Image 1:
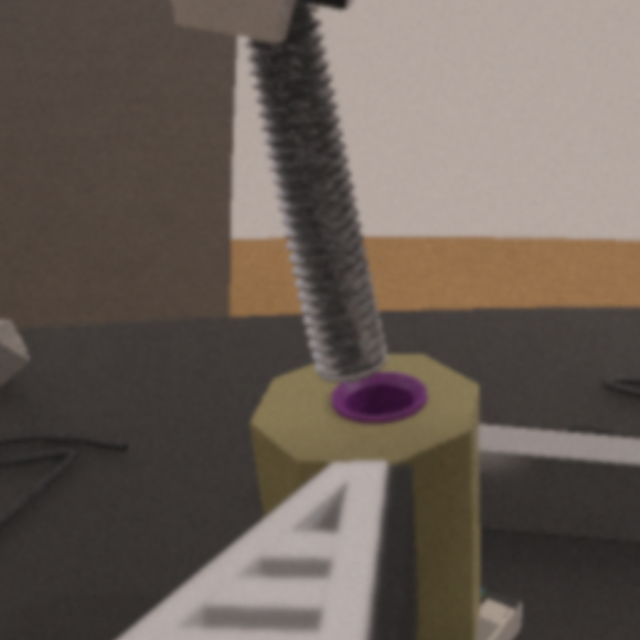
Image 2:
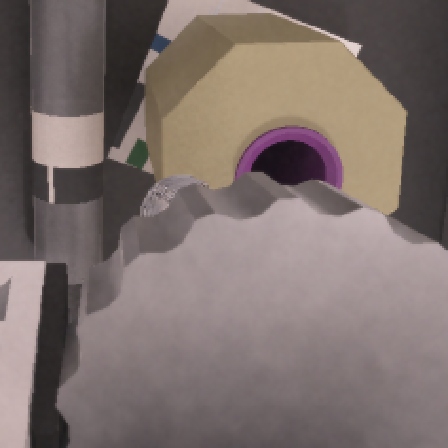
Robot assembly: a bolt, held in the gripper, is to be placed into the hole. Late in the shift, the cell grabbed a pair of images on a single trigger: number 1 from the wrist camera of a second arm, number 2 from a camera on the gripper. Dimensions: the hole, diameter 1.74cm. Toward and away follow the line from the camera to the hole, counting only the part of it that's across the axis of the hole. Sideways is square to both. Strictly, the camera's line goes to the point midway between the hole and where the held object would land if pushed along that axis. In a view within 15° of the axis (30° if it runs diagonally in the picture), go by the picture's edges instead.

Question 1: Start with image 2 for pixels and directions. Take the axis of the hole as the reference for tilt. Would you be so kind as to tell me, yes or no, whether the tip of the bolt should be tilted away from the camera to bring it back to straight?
No
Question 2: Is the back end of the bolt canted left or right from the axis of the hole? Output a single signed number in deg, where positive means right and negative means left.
4
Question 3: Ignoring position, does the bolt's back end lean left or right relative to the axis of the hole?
right
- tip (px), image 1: [352, 366]
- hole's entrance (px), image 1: [379, 393]
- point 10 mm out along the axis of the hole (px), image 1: [376, 357]
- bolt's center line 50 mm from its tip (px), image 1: [304, 139]
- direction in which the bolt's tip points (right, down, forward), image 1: [0.14, 0.85, 0.51]
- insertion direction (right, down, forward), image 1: [0.01, 0.85, 0.53]
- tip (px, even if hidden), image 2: [179, 212]
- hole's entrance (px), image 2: [289, 179]
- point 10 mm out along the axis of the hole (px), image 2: [299, 192]
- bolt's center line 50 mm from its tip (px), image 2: [211, 276]
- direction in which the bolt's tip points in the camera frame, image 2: [0.00, -0.22, 0.98]
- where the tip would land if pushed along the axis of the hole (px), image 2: [171, 183]
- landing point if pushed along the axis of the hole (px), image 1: [359, 451]
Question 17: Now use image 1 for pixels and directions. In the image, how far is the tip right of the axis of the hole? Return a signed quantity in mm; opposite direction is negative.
-6
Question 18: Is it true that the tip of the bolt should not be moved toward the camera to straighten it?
Yes
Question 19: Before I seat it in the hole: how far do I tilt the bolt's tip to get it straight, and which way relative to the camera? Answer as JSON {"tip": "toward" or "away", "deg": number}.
{"tip": "away", "deg": 2}
